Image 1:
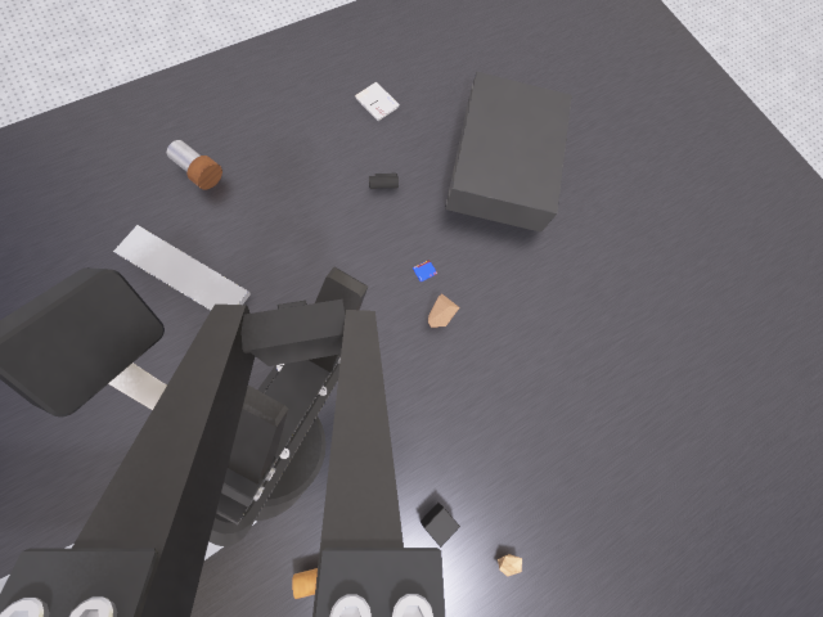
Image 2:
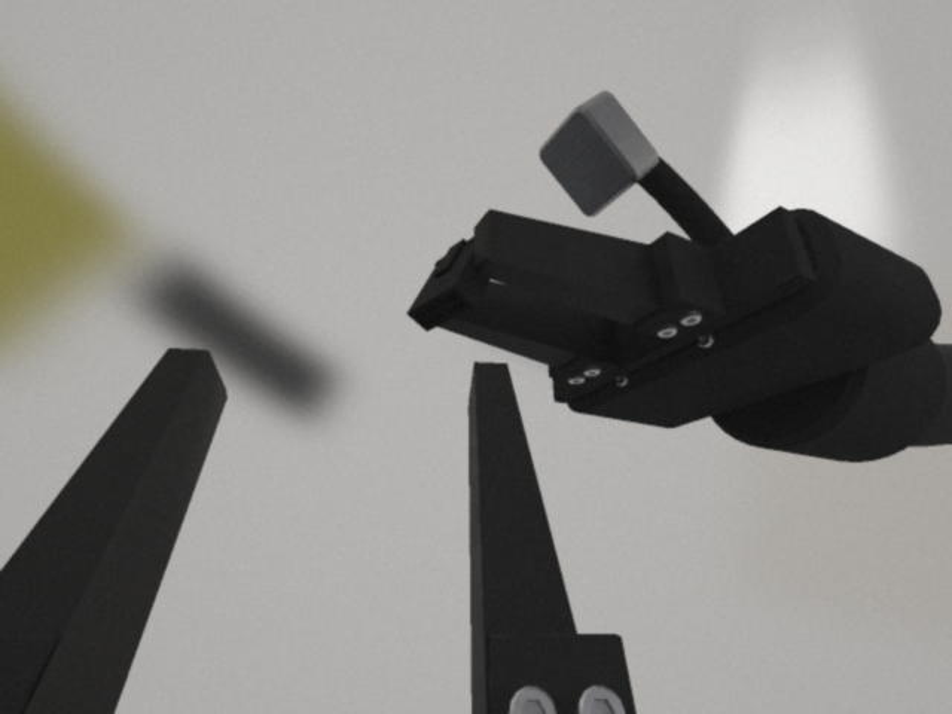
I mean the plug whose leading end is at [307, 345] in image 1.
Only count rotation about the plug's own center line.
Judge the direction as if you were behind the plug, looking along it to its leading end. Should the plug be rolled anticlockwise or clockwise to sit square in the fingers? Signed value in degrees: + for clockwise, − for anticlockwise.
12
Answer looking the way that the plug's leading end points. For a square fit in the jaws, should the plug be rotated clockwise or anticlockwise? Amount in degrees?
clockwise, 12 degrees
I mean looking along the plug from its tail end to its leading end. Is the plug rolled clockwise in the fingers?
no
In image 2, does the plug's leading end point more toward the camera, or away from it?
toward
